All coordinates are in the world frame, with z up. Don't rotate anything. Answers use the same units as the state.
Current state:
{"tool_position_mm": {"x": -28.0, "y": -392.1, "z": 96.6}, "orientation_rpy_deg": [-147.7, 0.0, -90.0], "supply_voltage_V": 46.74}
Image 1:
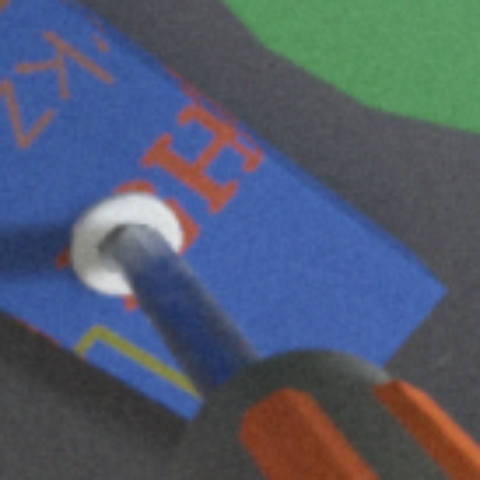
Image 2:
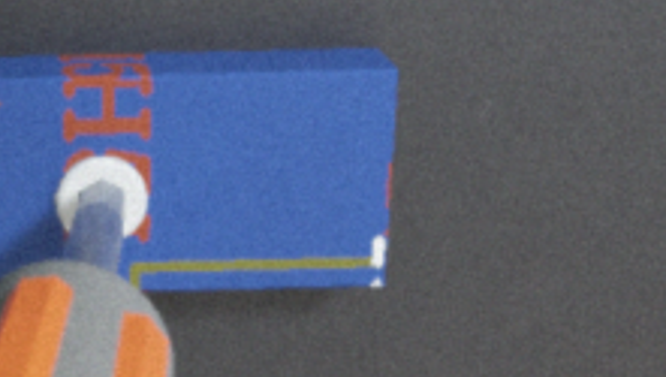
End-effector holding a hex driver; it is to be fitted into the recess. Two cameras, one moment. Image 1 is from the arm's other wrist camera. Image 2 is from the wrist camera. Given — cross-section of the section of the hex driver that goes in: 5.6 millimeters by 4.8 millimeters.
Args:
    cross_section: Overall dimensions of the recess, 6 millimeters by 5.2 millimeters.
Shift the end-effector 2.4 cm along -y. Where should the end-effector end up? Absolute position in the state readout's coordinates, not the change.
{"x": -28.0, "y": -416.1, "z": 96.6}
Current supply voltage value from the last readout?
46.74 V
